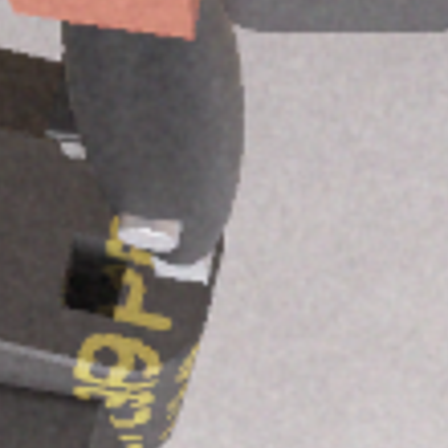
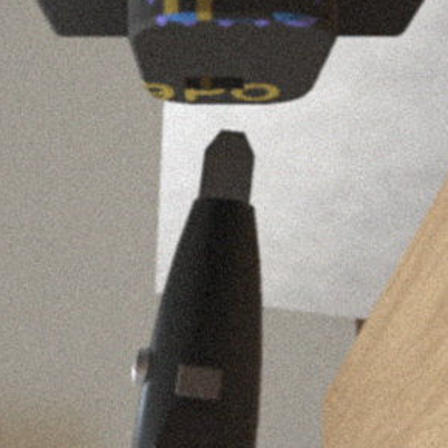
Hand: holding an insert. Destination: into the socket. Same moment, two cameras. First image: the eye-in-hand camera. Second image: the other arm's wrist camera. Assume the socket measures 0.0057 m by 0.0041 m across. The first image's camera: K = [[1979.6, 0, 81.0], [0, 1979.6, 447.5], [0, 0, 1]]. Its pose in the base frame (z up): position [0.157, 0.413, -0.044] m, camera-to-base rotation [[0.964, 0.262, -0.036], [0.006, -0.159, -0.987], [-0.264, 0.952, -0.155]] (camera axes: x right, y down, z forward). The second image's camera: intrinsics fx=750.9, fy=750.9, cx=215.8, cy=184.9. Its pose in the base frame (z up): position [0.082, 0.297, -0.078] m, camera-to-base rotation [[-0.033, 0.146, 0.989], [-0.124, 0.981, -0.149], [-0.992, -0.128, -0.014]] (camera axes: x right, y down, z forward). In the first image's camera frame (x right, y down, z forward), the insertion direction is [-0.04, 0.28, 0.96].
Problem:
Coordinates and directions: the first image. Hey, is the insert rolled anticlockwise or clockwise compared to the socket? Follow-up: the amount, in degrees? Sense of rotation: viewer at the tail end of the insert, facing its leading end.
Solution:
anticlockwise, 2.3 degrees
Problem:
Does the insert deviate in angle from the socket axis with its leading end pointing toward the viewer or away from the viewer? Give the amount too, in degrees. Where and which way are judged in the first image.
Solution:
away, 6.7 degrees
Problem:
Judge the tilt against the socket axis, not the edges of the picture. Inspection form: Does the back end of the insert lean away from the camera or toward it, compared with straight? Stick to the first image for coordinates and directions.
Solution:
The back end leans 6.7° toward the camera.
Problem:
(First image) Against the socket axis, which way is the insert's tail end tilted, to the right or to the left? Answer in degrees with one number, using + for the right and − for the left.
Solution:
-7.6
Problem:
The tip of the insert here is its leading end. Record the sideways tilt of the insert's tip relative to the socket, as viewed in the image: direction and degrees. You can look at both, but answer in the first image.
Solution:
Right, 7.6°
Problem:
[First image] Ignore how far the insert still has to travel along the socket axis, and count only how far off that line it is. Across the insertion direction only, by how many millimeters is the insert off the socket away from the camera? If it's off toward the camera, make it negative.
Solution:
+1.5 mm
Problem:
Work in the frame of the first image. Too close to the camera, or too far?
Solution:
Too far.
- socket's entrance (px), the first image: (94, 275)
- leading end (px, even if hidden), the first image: (191, 254)
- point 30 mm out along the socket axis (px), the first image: (119, 82)
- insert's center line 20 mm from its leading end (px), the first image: (171, 158)
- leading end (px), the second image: (232, 133)
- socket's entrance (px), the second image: (214, 83)
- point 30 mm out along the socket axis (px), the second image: (214, 418)
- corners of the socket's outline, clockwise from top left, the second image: (182, 76), (246, 77), (244, 89), (184, 89)
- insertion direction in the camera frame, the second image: [0.00, -0.99, 0.15]
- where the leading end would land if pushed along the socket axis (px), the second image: (232, 100)
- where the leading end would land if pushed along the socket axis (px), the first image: (186, 271)
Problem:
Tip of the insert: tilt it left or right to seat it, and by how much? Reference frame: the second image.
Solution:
Left by 6.9°
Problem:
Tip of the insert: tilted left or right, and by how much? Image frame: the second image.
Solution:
Right by 6.9°
